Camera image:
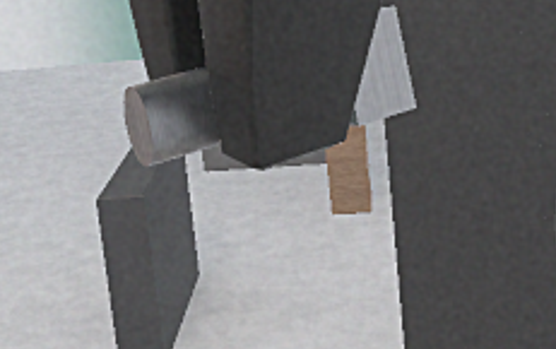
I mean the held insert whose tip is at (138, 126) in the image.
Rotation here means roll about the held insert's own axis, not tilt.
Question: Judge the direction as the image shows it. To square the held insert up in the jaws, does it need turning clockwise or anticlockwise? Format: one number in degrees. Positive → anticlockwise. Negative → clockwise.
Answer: -19
